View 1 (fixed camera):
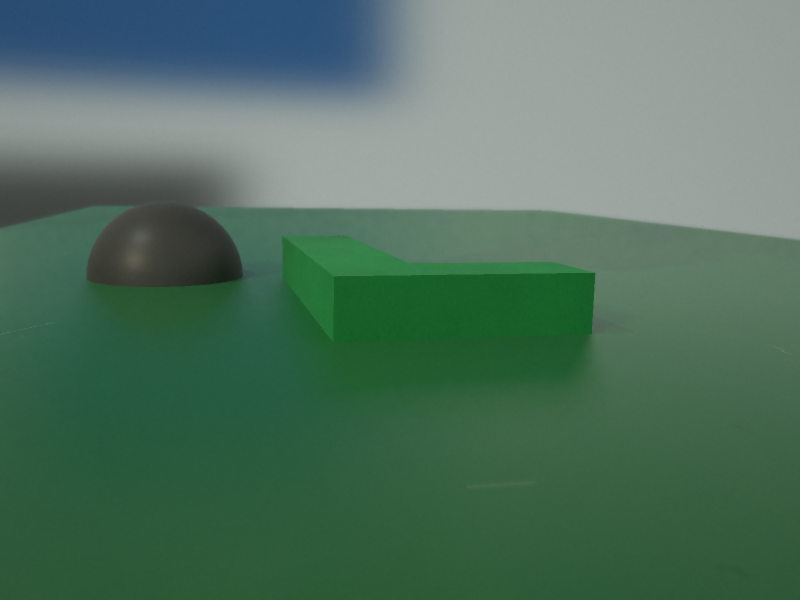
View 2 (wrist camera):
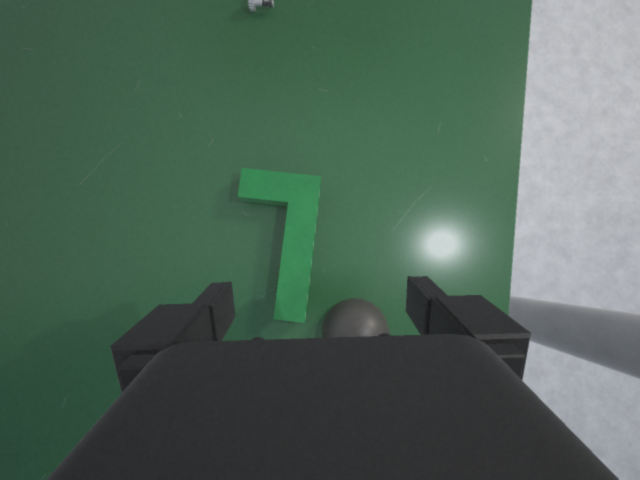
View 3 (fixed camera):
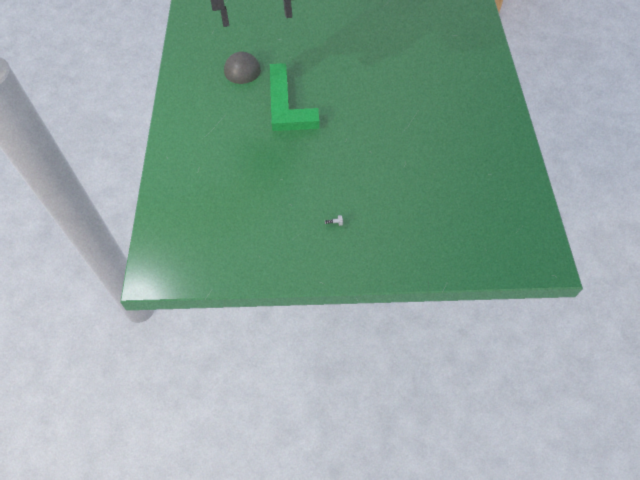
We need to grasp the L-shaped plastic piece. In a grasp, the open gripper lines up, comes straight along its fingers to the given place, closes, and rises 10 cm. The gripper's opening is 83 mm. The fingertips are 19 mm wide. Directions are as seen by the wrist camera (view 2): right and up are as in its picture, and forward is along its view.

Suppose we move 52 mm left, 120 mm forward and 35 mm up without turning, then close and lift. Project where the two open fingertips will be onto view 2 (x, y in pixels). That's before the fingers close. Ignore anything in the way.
(218, 232) and (308, 230)

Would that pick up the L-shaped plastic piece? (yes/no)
no
